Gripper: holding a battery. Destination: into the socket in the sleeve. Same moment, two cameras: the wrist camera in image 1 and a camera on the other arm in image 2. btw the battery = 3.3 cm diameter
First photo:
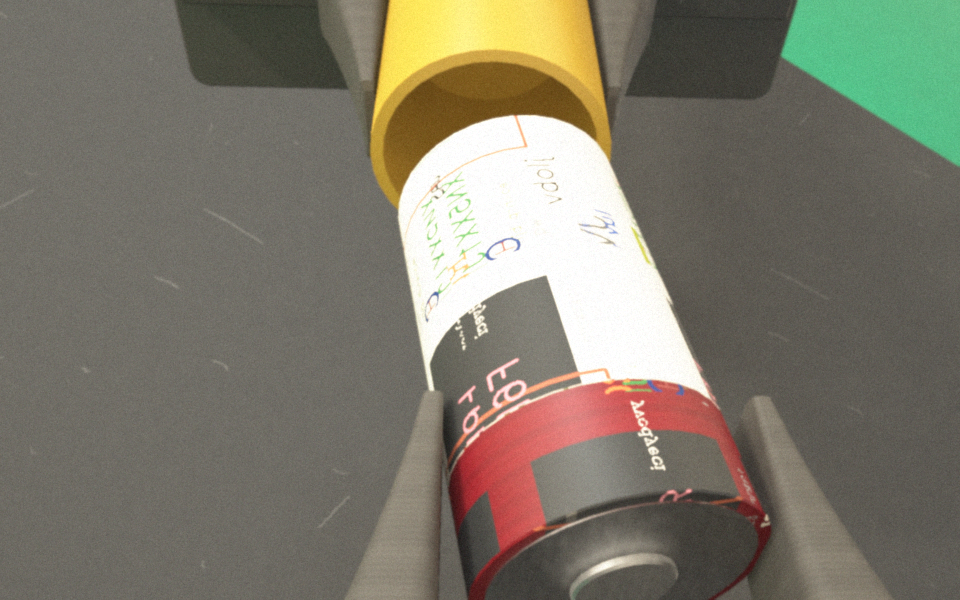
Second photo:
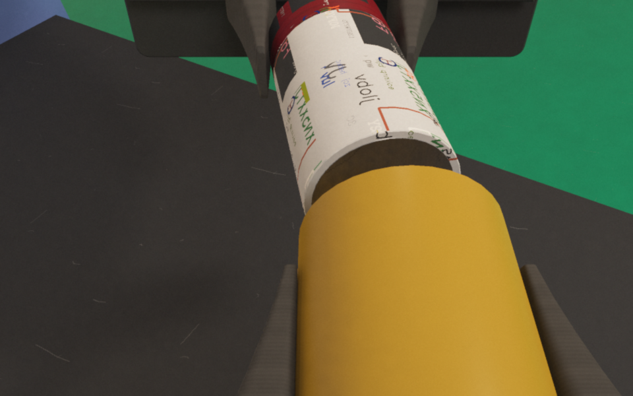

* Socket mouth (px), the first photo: [490, 156]
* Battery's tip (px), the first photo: [506, 205]
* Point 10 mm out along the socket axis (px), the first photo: [491, 196]
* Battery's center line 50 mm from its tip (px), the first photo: [594, 489]
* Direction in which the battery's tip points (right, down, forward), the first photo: [-0.18, -0.72, 0.67]
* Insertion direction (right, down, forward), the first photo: [0.00, -0.72, 0.69]
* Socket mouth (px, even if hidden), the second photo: [400, 240]
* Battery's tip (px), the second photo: [383, 195]
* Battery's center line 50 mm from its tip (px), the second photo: [334, 62]
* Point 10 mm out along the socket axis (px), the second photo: [395, 202]
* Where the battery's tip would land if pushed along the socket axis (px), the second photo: [388, 240]
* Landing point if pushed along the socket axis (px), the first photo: [505, 156]
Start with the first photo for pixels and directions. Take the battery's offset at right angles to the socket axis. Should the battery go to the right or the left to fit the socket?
It should go to the left.
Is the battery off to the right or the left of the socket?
It's off to the right.
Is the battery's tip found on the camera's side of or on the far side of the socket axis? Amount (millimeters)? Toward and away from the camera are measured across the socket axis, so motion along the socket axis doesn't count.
Far side, 0.1 mm
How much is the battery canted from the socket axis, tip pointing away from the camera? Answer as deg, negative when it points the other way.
-1
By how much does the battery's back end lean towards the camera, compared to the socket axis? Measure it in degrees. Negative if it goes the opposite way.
-1
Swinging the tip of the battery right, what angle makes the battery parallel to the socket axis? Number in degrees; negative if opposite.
+10
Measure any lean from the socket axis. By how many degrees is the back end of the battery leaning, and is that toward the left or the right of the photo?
10°, toward the right.
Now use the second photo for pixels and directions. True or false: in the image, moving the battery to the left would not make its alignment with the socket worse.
False
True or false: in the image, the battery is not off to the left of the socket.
False
